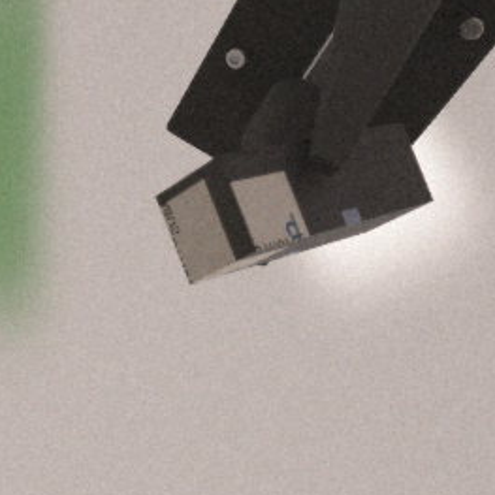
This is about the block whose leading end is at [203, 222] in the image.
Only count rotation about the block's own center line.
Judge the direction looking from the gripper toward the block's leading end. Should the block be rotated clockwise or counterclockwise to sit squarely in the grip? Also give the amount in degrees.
22 deg clockwise

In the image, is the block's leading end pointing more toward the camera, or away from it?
toward
